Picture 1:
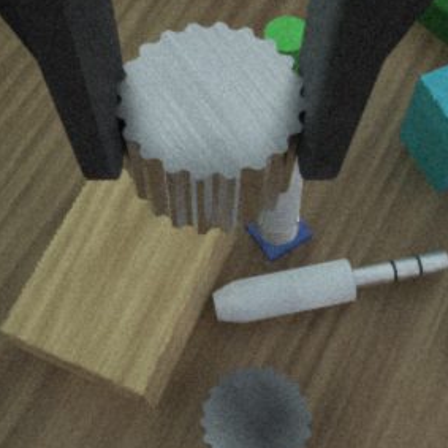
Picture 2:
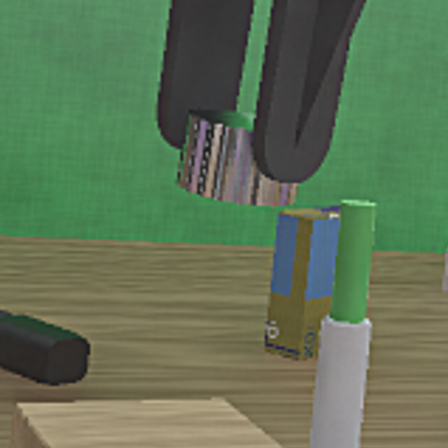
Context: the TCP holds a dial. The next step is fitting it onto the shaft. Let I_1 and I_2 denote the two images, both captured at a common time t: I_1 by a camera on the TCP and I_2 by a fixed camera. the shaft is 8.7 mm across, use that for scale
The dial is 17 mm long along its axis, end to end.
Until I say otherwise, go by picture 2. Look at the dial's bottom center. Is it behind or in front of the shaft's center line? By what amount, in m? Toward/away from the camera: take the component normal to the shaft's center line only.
0.012 m in front

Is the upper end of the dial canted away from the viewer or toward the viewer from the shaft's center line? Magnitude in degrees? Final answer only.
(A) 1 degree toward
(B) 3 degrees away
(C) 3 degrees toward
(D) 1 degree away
C
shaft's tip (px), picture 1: (286, 33)
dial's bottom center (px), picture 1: (210, 160)
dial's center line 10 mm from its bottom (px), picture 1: (210, 125)
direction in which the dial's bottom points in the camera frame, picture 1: [0.00, 0.39, 0.92]
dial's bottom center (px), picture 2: (236, 191)
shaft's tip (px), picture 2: (359, 203)
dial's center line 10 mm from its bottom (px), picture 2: (242, 150)
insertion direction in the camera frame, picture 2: [-0.10, 0.99, 0.01]
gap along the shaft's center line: 0.001 m
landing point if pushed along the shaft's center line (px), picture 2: (235, 197)
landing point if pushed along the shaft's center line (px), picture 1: (211, 164)
